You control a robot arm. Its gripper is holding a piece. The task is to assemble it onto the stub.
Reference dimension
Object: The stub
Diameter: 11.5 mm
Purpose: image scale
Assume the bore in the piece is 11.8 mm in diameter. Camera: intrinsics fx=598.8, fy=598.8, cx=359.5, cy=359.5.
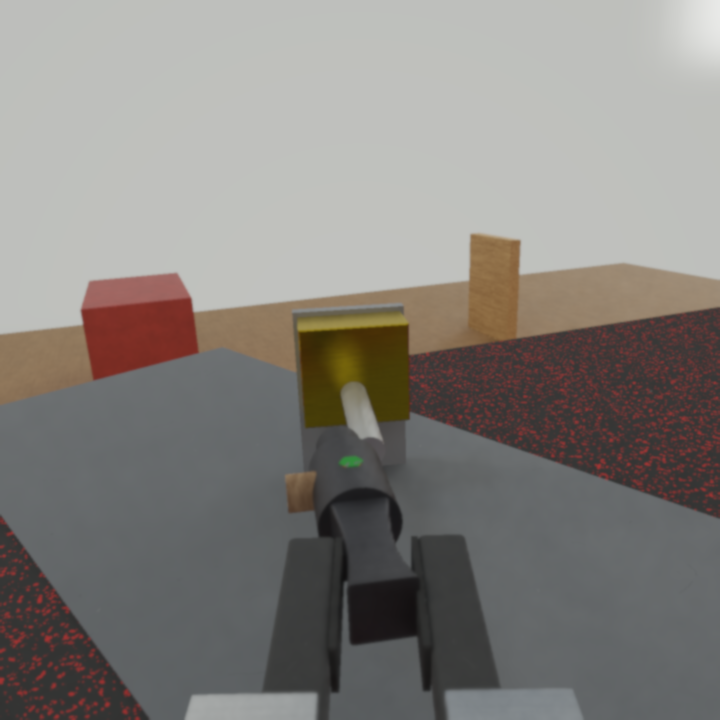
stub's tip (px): [369, 451]
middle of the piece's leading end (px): [338, 446]
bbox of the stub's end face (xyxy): [354, 436, 385, 465]
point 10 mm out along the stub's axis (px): [373, 464]
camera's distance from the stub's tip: 22.2 cm
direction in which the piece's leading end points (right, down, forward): [-0.15, -0.28, 0.95]
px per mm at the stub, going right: 2.7
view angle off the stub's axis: 28°
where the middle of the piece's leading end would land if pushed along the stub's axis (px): [336, 438]
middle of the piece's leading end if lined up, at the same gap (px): [372, 460]
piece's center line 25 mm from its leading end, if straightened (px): [344, 482]
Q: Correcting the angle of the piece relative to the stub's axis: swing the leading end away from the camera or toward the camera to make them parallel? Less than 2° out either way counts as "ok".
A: ok
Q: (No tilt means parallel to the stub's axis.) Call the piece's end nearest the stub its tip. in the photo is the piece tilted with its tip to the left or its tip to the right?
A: left
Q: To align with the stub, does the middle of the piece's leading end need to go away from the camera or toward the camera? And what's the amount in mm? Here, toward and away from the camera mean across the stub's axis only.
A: 8.2 mm away
